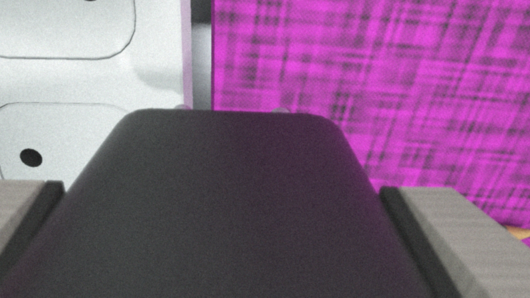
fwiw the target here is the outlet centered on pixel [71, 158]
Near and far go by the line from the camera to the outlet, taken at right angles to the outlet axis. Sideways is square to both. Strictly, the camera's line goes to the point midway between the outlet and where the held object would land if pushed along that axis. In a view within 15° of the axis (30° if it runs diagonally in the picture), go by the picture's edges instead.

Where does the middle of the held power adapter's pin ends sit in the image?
[230, 115]
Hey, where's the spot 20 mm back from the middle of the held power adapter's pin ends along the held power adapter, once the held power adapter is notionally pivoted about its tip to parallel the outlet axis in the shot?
[232, 175]
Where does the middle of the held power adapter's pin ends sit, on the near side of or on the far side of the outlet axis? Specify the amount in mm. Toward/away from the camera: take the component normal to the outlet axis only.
28 mm to the near side
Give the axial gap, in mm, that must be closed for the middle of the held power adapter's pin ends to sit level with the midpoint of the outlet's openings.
8 mm
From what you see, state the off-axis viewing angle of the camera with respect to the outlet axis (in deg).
39
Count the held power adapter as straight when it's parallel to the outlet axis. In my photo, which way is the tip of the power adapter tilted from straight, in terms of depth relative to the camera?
Away from the camera
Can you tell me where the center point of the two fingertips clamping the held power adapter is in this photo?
[220, 228]
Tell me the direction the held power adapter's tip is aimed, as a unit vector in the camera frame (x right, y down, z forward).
[0.05, -0.39, 0.92]
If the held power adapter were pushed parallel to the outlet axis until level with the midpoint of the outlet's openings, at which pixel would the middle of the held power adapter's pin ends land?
[230, 98]
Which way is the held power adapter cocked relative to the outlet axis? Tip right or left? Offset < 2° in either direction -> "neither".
Right
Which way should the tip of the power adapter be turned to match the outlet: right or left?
Left
